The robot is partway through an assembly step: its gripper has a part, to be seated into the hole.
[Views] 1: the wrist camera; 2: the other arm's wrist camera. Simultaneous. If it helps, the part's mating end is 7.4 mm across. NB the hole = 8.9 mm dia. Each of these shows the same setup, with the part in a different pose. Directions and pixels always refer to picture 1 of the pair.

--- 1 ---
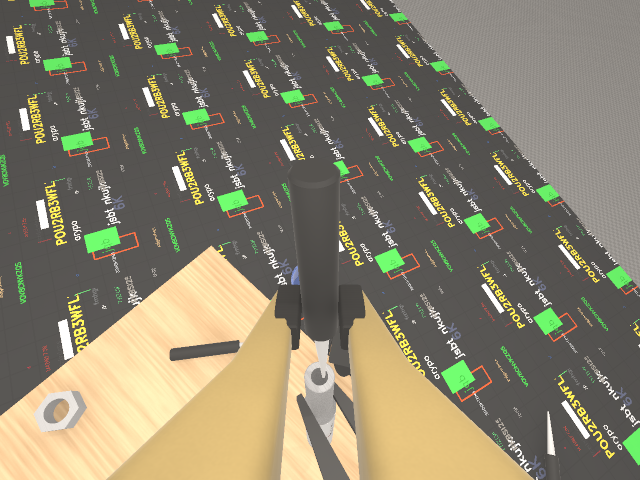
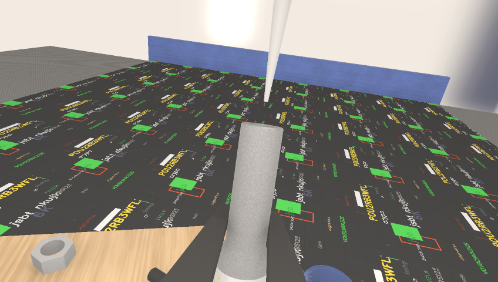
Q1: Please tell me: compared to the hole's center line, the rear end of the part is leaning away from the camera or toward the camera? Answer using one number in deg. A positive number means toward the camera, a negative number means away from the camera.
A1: -5

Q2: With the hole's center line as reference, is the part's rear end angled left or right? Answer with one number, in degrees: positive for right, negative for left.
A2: -2

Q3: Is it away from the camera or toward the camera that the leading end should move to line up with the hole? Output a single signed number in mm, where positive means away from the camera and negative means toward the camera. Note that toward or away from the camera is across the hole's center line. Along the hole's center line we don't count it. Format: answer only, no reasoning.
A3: 3
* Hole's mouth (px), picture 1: (319, 376)

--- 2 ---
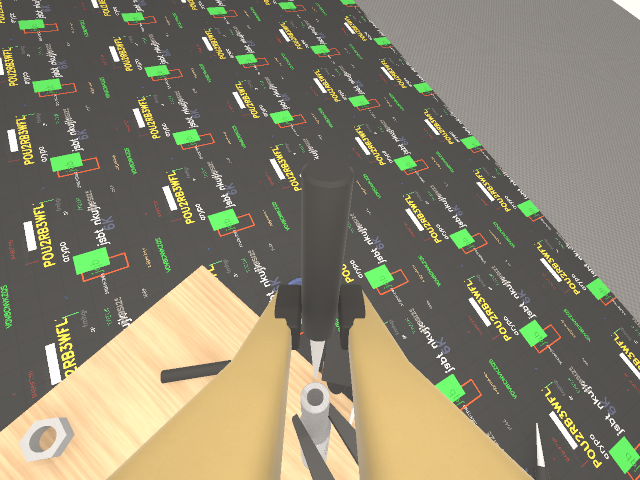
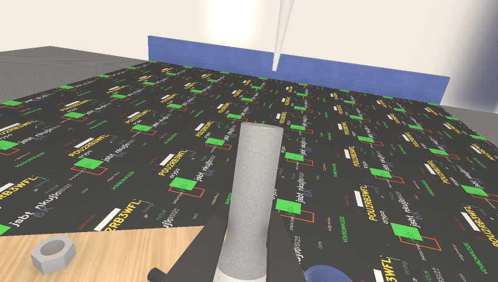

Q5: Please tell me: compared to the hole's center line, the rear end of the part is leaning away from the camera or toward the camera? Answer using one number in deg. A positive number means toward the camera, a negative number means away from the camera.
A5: -3

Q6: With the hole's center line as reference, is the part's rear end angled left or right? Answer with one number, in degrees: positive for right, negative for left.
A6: 1

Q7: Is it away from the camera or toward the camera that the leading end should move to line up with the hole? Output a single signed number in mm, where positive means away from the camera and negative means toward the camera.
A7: -3
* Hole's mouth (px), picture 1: (315, 397)

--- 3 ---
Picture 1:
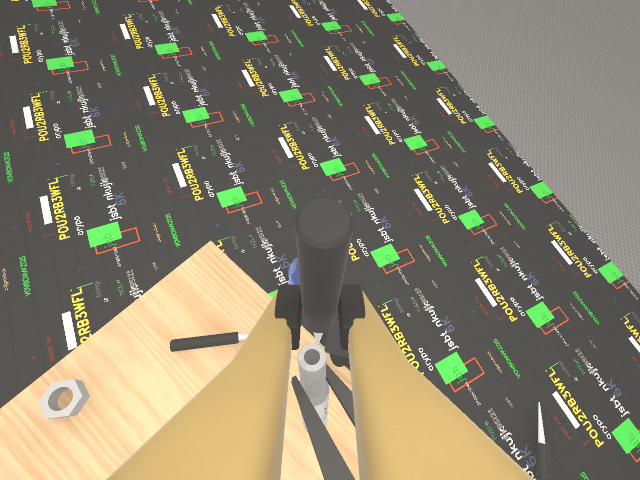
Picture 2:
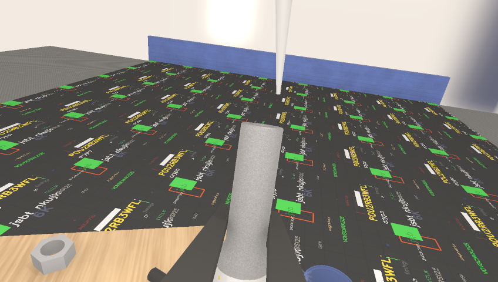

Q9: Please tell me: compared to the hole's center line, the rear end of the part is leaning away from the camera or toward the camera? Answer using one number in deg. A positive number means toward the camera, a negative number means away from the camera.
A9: 12

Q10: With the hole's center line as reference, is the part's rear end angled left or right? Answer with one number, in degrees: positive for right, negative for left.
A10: 1

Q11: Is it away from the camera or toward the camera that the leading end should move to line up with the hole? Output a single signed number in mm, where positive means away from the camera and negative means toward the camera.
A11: -3
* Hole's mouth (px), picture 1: (312, 356)

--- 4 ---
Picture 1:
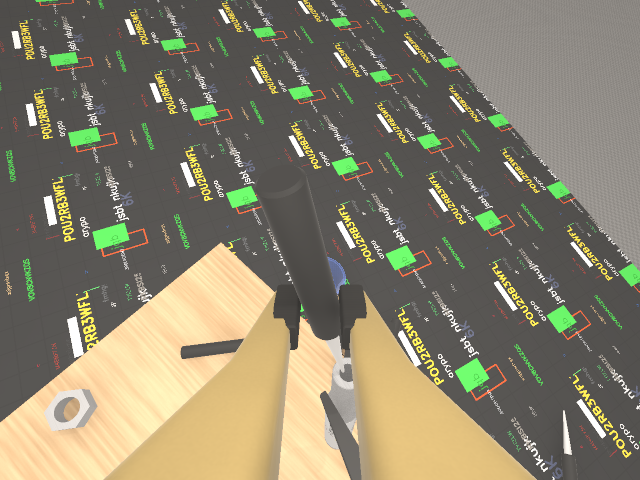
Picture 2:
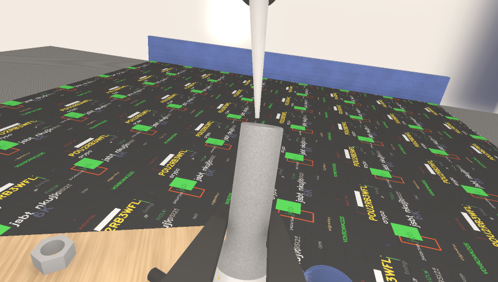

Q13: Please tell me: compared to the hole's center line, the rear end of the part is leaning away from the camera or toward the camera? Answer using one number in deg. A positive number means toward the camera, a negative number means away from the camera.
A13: 0

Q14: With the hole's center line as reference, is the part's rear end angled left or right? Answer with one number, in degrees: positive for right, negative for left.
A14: -11

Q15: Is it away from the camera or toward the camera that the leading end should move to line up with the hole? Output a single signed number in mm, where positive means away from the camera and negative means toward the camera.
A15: 1
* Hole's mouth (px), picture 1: (348, 372)
